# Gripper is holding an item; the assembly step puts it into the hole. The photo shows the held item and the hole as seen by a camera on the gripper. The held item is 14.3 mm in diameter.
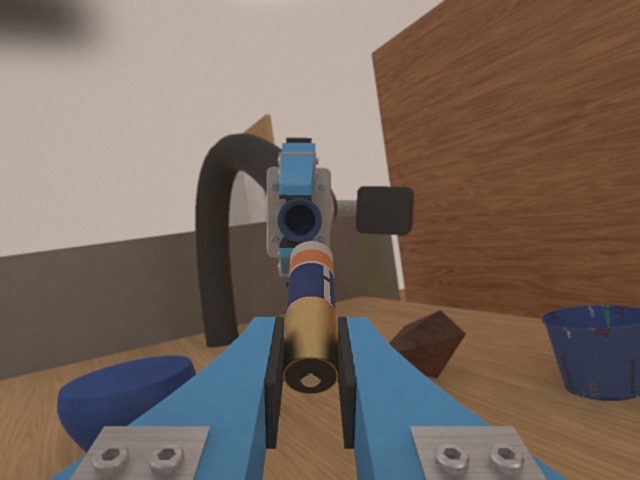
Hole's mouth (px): x=299, y=220
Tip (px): x=311, y=257
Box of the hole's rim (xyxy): [284, 204, 315, 235]
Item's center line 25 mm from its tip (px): x=311, y=308
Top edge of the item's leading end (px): x=311, y=240
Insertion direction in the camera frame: [-0.02, -0.06, 1.00]
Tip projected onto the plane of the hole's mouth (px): x=311, y=243
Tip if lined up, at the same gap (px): x=294, y=224
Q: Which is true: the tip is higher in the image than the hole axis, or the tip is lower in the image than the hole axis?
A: Lower
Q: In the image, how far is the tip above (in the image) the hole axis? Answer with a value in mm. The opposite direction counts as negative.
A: -11.2
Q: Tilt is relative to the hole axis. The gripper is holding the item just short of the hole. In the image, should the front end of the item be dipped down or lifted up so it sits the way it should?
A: down
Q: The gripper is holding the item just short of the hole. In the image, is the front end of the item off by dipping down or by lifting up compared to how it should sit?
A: up
